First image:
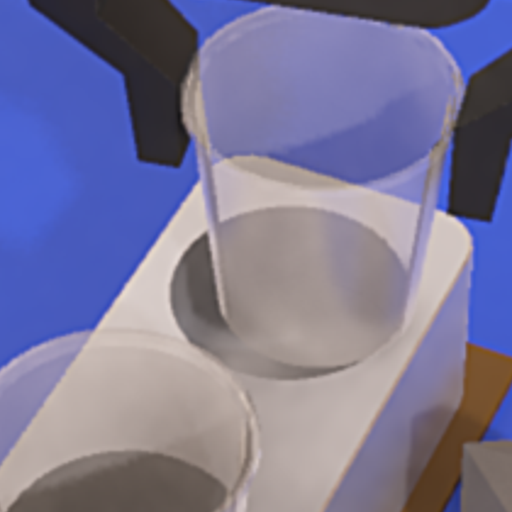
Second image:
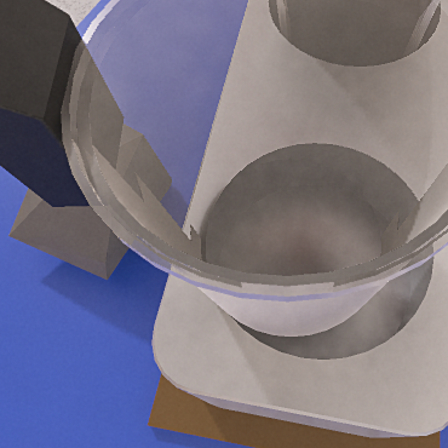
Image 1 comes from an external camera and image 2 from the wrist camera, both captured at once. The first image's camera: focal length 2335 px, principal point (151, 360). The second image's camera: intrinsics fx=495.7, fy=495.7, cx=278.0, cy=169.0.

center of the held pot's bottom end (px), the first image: (317, 293)
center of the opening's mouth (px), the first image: (288, 289)
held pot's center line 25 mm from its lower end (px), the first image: (319, 204)
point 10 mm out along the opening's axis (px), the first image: (288, 255)
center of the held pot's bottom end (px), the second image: (290, 239)
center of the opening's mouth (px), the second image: (318, 239)
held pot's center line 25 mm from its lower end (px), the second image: (289, 186)
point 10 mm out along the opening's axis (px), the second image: (321, 221)
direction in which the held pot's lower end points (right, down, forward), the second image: [0.03, 0.48, 0.88]
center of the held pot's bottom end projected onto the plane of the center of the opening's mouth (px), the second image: (290, 240)
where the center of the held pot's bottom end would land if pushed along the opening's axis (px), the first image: (317, 294)

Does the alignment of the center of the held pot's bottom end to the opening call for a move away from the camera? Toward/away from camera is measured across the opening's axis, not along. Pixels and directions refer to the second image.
yes

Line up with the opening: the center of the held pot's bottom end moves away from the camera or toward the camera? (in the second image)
away

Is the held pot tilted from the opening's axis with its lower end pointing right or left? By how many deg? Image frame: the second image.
1° right

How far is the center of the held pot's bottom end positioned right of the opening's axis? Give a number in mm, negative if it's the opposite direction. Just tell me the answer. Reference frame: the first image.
5.8
